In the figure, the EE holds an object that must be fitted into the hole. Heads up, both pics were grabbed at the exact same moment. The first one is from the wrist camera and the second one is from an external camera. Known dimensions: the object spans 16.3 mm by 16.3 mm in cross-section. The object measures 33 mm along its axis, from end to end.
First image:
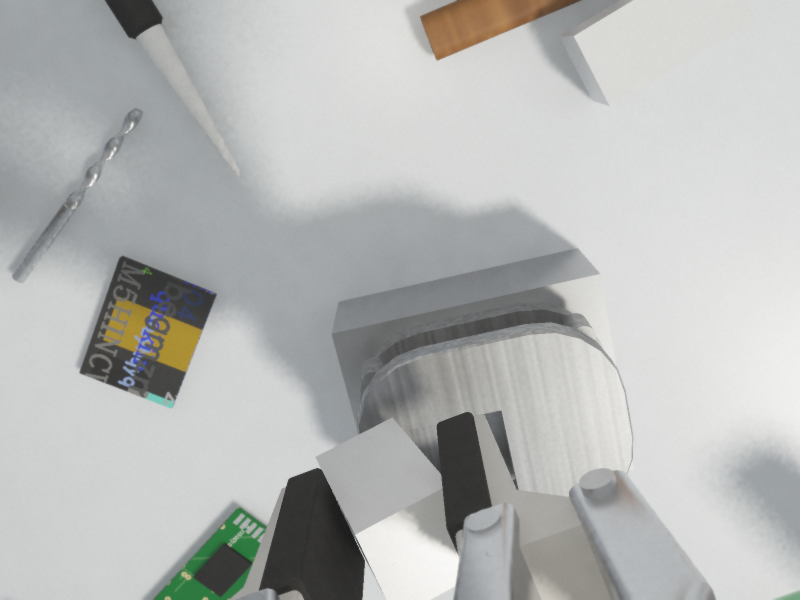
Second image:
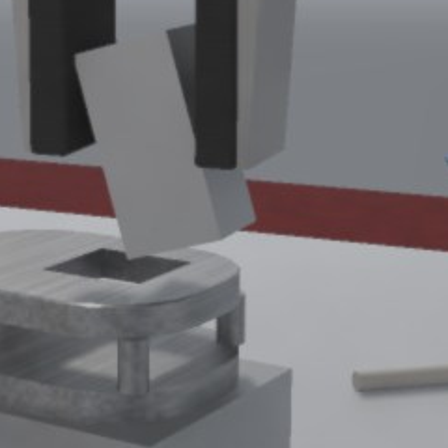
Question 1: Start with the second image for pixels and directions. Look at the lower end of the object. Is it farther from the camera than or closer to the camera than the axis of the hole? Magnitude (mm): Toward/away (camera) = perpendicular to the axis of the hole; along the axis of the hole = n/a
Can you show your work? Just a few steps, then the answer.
The second image: leading end at (192, 239), hole at (117, 265)
The first image: leading end at (370, 472), hole at (465, 461)
Let g be the gap along the axis, d the offset away from the second image's camera, and s the offset to the right in the second image
s ≈ 12.2 mm
In the second image it looks 4.2 mm out along the axis: 0.97 g + 0.24 d - 0.01 s = 4.2
In the first image it looks -0.5 mm out along the axis: 0.46 g + 0.73 d + 0.51 s = -0.5
Solving: g = 8.0 mm, d = -14.2 mm
=> 14.2 mm closer
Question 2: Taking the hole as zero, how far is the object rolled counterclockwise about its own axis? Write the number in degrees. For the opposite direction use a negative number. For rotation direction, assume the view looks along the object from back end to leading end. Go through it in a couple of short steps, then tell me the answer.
Across its leading end, its midline runs from (147, 249) to (239, 230)
Matched to the hole, that would run from (150, 247) to (235, 231)
So it's rolled about 9° counterclockwise
=> 9
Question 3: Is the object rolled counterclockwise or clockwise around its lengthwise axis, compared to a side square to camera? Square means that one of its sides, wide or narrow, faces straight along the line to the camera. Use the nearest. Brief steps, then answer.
Across its leading end, its midline runs from (147, 249) to (239, 230)
Square to the camera, that would run from (143, 252) to (242, 227)
So it's rolled about 23° clockwise
=> Clockwise
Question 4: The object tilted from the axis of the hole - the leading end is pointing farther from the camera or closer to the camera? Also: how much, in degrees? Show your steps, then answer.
If it were straight, the object would be seen about 77° from end-on
It's seen about 84° from end-on
Its back end leans 84 - 77 = 7° farther from the camera, so its leading end points closer to the camera
=> 7° closer
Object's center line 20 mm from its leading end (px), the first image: (399, 516)
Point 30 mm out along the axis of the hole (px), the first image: (478, 544)
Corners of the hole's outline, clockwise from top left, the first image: (409, 429), (501, 410), (519, 491), (430, 510)
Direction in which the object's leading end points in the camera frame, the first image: [-0.27, -0.18, 0.94]
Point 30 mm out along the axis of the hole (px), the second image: (118, 90)
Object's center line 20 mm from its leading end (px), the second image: (160, 118)
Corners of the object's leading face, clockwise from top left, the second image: (127, 259), (166, 239), (256, 220), (221, 240)
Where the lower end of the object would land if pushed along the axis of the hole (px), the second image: (192, 288)
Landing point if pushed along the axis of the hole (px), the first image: (371, 453)
